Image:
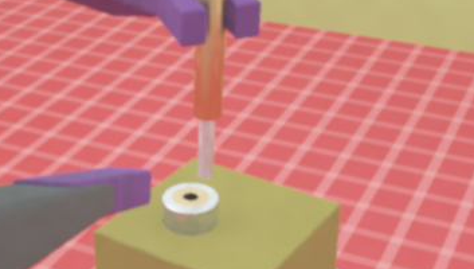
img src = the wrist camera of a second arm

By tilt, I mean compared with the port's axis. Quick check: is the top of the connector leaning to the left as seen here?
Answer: No.

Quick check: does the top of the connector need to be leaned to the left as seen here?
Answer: Yes.

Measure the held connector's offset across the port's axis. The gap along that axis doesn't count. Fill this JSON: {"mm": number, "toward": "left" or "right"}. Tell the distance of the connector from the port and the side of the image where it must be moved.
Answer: {"mm": 3.8, "toward": "left"}

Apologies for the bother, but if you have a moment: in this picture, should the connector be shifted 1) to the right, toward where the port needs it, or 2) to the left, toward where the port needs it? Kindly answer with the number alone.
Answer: 2

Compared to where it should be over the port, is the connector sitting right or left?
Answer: right
